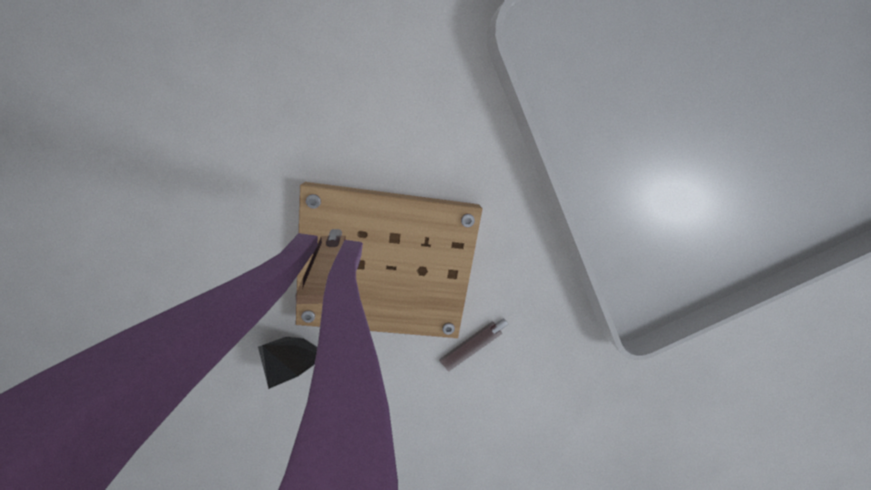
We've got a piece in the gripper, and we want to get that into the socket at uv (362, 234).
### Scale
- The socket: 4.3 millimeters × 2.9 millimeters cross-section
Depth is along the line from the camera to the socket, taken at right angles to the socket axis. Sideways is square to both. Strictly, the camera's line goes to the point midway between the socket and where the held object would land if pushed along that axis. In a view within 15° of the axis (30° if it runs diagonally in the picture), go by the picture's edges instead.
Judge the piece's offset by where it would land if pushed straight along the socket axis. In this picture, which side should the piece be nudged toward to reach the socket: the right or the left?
It should be nudged toward the right.

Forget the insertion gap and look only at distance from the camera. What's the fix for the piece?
Move it away from the camera.

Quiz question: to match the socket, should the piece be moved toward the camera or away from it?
Away from it

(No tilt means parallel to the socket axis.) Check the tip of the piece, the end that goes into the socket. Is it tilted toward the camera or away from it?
Toward the camera

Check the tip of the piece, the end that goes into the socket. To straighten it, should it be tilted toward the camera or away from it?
Away from it

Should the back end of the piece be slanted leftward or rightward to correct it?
It should be slanted leftward.

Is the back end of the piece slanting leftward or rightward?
It slants rightward.

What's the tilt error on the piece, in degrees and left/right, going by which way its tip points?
4.3° left
